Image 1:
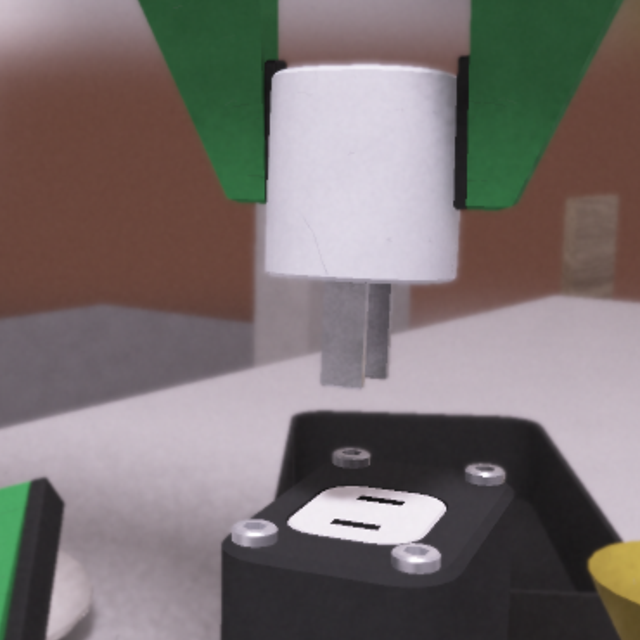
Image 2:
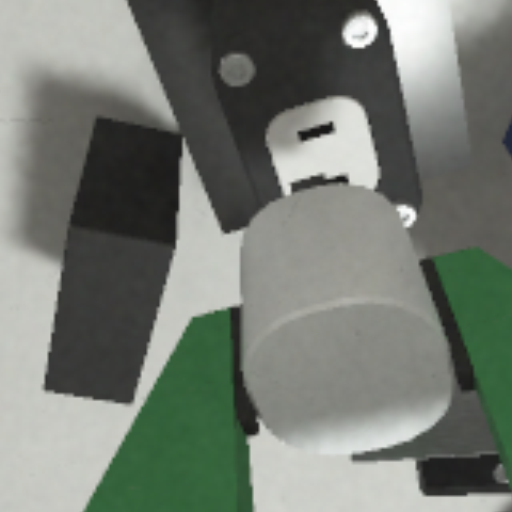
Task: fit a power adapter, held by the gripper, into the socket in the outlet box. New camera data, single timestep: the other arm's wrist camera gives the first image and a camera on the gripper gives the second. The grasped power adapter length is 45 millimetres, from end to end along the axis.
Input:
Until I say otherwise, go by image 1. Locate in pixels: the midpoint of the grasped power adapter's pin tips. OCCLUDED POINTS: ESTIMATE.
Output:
[355, 382]
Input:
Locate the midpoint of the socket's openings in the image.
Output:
[368, 512]
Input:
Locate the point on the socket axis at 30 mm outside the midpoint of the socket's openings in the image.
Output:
[374, 315]
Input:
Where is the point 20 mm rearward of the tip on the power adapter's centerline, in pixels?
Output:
[361, 249]
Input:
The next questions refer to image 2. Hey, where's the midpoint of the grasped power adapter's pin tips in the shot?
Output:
[316, 209]
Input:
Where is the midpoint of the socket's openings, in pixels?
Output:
[323, 158]
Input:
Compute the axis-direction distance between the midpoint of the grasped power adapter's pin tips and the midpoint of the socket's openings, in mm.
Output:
19.3
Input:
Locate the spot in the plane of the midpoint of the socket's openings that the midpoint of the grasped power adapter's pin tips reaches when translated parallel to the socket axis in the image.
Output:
[306, 155]
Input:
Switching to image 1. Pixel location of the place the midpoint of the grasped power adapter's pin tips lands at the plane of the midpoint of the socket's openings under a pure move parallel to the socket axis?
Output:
[352, 505]
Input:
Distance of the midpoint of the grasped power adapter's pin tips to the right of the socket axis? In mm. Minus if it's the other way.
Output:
-2.6
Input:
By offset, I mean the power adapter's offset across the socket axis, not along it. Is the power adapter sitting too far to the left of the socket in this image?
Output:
Yes
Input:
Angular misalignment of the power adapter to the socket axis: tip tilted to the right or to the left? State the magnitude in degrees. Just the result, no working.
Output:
1 degree left
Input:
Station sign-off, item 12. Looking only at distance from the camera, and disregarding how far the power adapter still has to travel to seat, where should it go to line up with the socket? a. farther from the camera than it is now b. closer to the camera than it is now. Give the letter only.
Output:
b
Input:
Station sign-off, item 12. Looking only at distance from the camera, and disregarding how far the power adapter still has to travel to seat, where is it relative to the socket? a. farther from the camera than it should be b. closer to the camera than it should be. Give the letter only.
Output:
a
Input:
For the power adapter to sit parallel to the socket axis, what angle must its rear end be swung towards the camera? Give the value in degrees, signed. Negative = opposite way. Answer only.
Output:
4
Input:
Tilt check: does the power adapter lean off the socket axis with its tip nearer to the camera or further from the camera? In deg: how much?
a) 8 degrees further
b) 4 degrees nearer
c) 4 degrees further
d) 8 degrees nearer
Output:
b
